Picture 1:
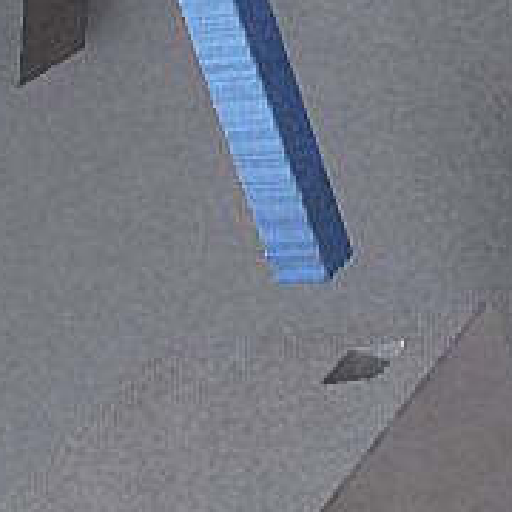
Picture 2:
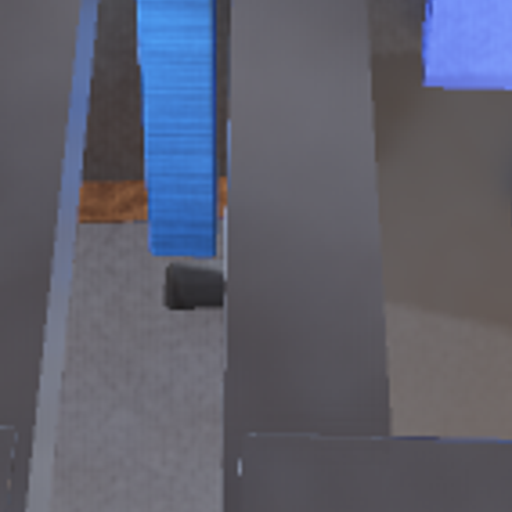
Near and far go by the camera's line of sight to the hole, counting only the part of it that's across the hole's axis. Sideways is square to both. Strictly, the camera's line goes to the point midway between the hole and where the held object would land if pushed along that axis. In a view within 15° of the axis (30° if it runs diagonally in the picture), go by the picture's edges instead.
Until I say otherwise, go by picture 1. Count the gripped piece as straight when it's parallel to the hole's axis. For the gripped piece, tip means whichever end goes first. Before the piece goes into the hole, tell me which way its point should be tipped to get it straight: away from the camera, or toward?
Toward
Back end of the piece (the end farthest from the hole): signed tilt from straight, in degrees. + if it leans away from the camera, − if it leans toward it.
-6.6°
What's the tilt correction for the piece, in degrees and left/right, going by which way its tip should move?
3.8° right
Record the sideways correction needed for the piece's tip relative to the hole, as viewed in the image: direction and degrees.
Right, 3.8°
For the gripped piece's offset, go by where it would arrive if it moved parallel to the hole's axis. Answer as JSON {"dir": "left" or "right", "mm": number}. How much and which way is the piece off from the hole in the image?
{"dir": "left", "mm": 1}
